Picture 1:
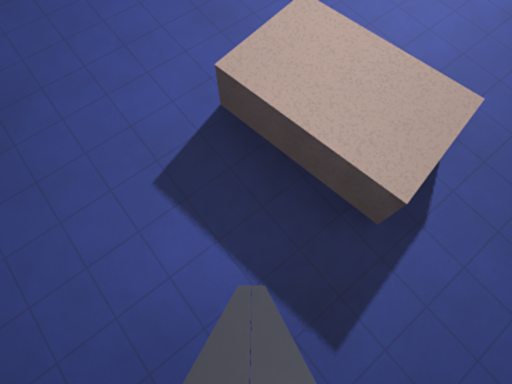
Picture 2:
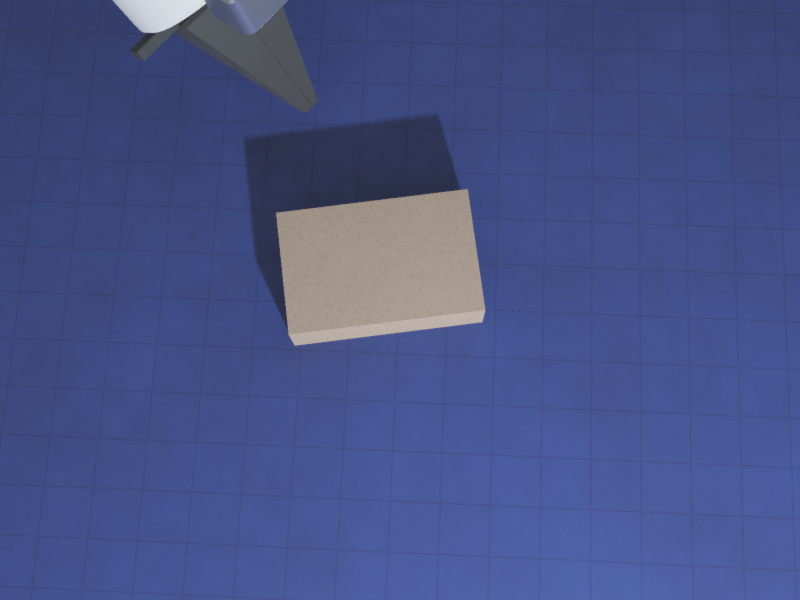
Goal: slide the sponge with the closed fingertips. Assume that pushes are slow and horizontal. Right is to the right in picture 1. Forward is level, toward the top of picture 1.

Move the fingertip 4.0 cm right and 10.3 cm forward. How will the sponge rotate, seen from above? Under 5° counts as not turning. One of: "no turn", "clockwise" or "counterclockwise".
clockwise

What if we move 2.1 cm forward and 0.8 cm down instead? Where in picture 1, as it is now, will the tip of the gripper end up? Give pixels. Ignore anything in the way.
(251, 243)

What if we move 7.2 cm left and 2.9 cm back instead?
(37, 382)
